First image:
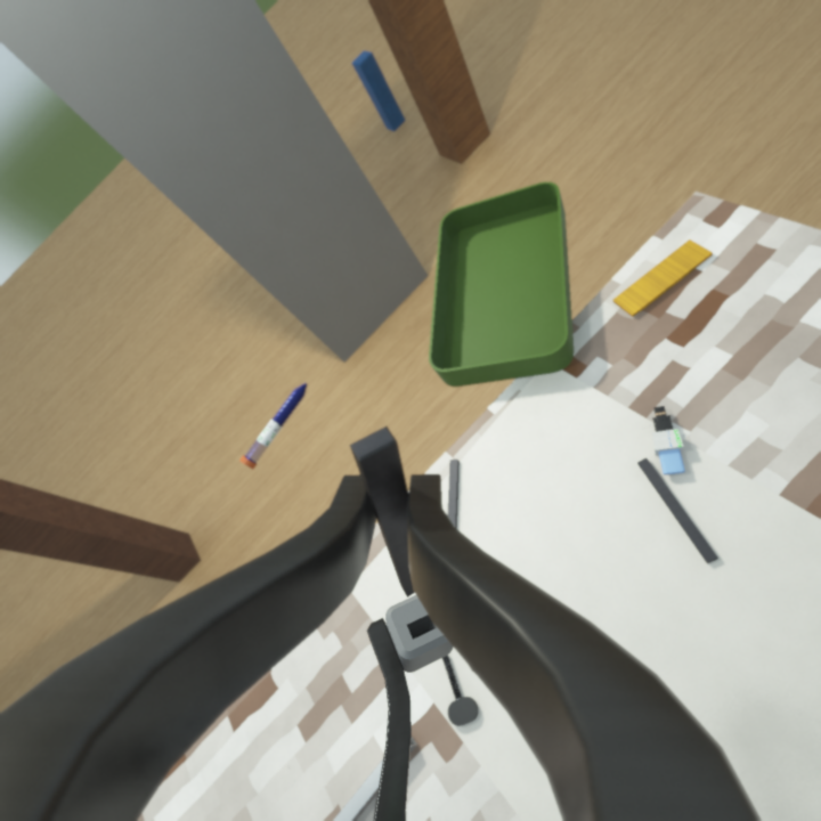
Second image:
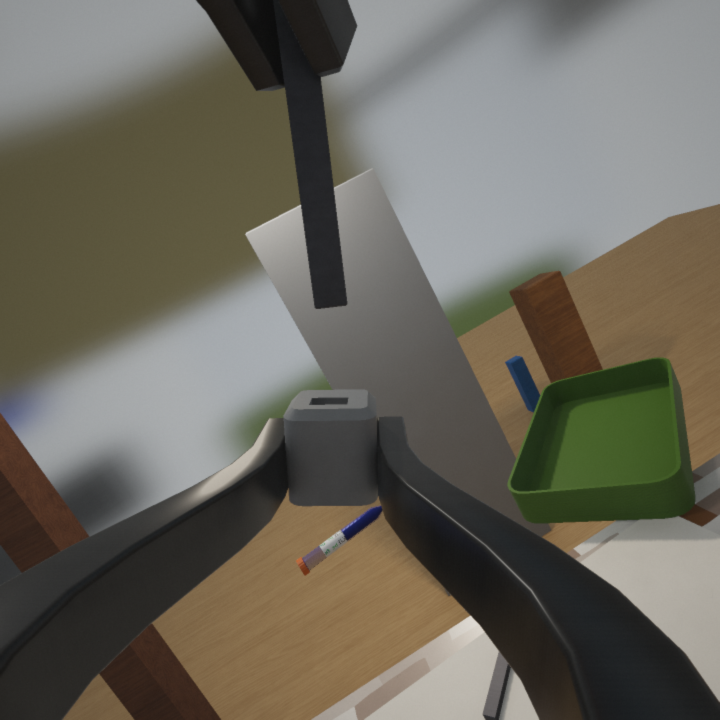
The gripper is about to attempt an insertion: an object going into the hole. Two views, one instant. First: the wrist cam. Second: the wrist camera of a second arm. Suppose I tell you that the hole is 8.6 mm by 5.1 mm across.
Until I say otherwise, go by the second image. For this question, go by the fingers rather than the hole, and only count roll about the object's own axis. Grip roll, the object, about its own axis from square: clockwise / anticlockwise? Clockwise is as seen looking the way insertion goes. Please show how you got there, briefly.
Across its leading end, its midline runs from (315, 308) to (347, 304)
Square in the fingers, that would run from (317, 307) to (345, 305)
So it's rolled about 31° anticlockwise
Final answer: Anticlockwise
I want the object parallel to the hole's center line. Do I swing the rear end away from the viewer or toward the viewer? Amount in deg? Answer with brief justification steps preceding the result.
Leading end at (331, 306)
50 mm back along its center line: (301, 67)
If it were straight, that would be at (321, 64)
The difference has a component of 1.8 px away from the viewer
At about 2.08 px/mm, that's 1.8 / 2.08 = 0.9 mm
Its rear end leans asin(0.9 / 50) = 1° that way, so its leading end points toward the viewer
Final answer: 1 deg toward
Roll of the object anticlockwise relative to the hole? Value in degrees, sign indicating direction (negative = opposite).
+5
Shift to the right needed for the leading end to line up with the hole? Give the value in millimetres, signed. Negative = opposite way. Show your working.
Leading end at (331, 306), hole at (329, 401)
Gap along the axis ≈ 20.8 mm
Pushed straight in, it lands at (334, 392)
Its miss has a component of 5.7 px to the right
Scale that way ≈ 4.25 px/mm
Offset = 5.7 / 4.25 = 1.3 mm
Final answer: -1.3
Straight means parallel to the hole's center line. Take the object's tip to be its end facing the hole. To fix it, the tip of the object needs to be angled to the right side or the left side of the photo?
It needs to be angled to the left side.
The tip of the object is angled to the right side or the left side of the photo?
It is angled to the right side.
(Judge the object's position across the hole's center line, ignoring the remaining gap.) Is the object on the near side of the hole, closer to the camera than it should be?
No
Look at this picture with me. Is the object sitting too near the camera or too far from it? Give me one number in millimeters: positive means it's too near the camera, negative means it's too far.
-6.3 mm
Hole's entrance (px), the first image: (421, 626)
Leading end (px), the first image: (414, 585)
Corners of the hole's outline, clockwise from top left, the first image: (406, 624), (429, 613), (436, 628), (412, 639)
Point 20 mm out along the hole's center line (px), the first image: (421, 607)
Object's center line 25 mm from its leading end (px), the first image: (406, 555)
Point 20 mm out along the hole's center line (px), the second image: (325, 313)
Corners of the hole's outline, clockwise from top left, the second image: (311, 397), (348, 397), (347, 404), (308, 404)
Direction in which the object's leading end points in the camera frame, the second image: [0.11, 0.97, 0.21]
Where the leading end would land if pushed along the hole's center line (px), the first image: (415, 607)
